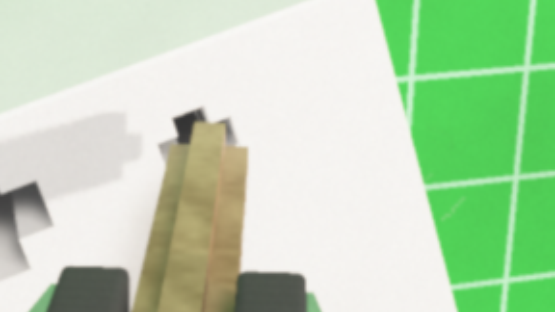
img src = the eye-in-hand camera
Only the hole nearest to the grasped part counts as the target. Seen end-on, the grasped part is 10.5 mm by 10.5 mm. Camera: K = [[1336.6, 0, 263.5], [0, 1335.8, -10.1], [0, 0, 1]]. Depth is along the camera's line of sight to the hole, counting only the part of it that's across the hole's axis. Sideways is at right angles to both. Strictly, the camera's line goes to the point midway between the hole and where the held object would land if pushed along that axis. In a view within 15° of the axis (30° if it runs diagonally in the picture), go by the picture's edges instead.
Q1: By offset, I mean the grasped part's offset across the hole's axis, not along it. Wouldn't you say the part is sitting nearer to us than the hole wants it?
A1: Yes

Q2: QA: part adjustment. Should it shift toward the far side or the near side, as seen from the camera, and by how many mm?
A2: Far side, 6 mm

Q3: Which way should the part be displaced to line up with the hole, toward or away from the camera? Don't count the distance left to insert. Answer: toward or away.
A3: away

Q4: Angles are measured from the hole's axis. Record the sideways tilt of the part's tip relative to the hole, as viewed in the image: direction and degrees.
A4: Right, 12°

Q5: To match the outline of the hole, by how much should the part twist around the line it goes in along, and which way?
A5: Anticlockwise, 18°.

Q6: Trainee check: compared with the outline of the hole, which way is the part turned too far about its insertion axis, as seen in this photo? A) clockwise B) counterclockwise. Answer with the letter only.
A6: A

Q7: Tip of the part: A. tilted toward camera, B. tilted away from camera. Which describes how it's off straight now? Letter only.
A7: B

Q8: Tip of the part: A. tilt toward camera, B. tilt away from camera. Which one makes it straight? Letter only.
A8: A
